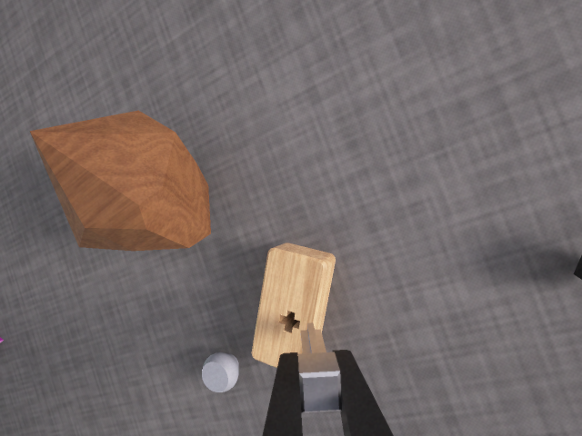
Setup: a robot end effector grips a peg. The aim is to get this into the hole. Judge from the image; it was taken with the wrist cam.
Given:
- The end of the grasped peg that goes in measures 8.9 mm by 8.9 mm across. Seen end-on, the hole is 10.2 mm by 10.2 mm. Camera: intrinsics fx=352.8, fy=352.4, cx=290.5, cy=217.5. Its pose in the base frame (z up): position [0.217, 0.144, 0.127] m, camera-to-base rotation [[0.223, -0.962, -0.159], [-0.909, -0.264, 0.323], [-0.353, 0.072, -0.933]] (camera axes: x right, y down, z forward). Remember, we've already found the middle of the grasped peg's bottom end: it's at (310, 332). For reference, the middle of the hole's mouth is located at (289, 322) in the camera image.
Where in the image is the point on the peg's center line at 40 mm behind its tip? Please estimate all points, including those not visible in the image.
(318, 378)

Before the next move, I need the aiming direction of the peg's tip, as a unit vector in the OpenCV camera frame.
[-0.01, -0.05, 1.00]

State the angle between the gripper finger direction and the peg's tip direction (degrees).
19°

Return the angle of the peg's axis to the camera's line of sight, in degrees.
21°

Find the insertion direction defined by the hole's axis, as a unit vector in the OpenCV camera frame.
[0.35, -0.07, 0.93]

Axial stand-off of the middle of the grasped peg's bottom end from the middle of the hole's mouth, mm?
8.2 mm

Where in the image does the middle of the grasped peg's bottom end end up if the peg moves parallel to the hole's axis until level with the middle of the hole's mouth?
(316, 326)

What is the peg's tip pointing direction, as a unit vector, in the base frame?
[-0.11, 0.34, -0.93]

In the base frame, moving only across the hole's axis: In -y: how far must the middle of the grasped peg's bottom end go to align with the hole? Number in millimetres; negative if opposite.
-12.9

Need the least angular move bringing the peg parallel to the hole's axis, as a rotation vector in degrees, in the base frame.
[-20, -6, 0]

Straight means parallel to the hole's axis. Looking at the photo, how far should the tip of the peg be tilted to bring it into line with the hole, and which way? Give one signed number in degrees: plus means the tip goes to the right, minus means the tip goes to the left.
21°

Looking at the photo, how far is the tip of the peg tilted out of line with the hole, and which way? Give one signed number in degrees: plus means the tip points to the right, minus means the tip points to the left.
-21°

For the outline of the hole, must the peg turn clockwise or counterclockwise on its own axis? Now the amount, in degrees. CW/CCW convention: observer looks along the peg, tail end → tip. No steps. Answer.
clockwise, 14°

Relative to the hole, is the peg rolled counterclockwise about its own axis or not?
yes

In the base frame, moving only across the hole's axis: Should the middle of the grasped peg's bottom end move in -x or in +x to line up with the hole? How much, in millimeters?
-x, 3.0 mm
